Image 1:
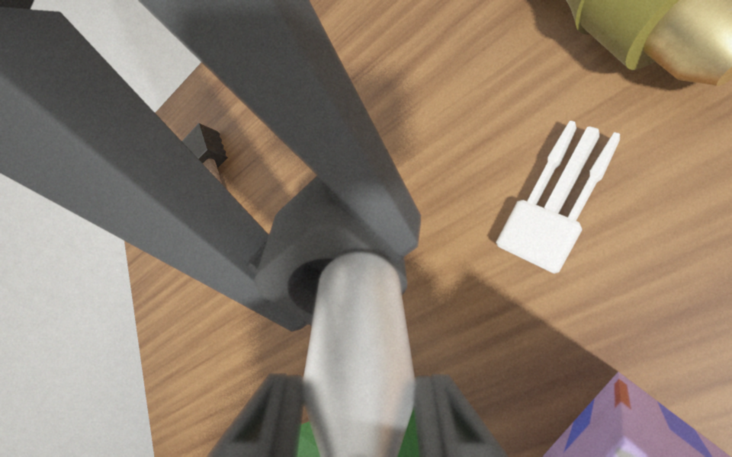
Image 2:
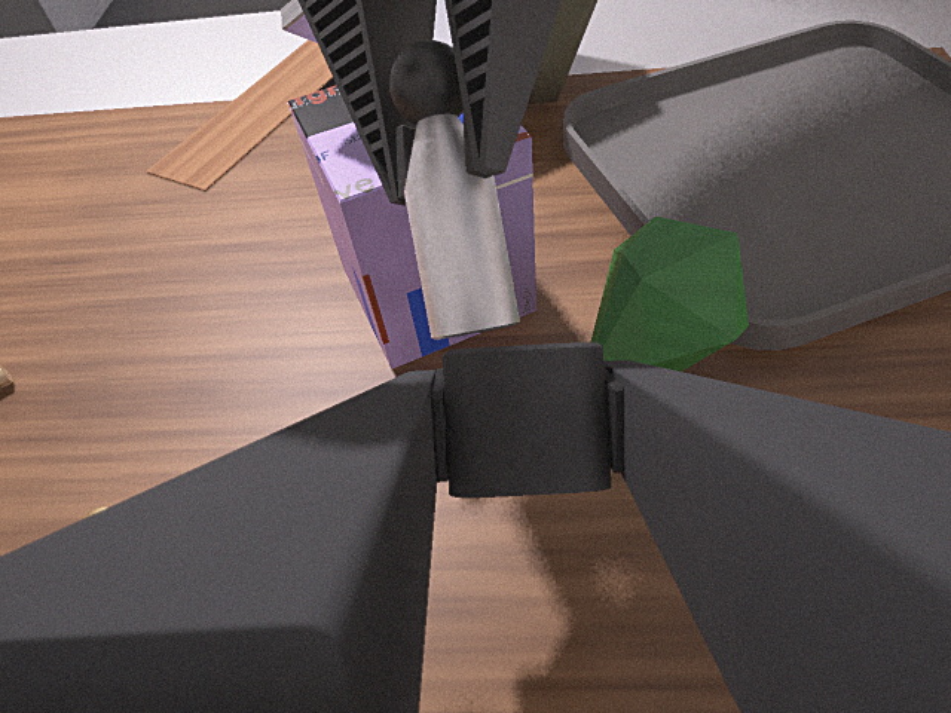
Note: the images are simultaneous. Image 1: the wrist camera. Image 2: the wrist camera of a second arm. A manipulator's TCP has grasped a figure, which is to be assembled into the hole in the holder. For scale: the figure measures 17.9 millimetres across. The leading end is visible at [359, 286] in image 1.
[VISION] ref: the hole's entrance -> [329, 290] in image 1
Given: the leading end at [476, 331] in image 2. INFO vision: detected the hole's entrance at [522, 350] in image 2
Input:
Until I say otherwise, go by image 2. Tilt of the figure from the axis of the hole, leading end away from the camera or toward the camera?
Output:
away
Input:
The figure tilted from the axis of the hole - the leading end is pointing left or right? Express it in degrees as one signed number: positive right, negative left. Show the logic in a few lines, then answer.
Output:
Leading end at [476, 331]
50 mm back along its center line: [429, 79]
If it were straight, that would be at [463, 87]
The difference has a component of 31.1 px left
At about 5.02 px/mm, that's 31.1 / 5.02 = 6.2 mm
Its back end leans asin(6.2 / 50) = 7° that way, so its leading end points right
=> 7
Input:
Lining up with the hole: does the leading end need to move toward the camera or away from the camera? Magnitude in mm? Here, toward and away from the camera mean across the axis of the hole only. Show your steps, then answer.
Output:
Image 2: leading end at [476, 331], hole at [522, 350]
Image 1: leading end at [359, 286], hole at [329, 290]
Let g be the gap along the axis, d the offset away from image 2's camera, and s the offset to the right in image 2
s ≈ -9.0 mm
In image 2 it looks 4.2 mm out along the axis: 1.0 g - 0.06 d = 4.2
In image 1 it looks 6.5 mm across the axis (right is positive): 0.76 d - 0.66 s = 6.5
Solving: g = 4.2 mm, d = 0.7 mm
=> toward, 0.7 mm
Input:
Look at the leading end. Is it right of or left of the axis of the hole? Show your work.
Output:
Leading end at [476, 331], hole at [522, 350]
Gap along the axis ≈ 4.2 mm
Pushed straight in, it lands at [477, 353]
Its miss has a component of 45.5 px left
Scale that way ≈ 5.06 px/mm
Offset = 45.5 / 5.06 = 9.0 mm
=> left
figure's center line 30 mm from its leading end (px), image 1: [359, 398]
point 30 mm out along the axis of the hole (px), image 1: [318, 410]
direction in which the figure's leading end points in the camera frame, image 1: [-0.01, -0.45, 0.89]
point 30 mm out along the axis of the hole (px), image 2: [514, 200]
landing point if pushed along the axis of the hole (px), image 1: [359, 273]
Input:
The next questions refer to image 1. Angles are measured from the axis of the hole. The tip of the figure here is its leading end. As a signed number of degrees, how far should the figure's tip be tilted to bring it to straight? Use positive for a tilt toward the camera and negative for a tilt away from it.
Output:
+10°
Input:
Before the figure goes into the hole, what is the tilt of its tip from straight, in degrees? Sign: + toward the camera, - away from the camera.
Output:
-10°
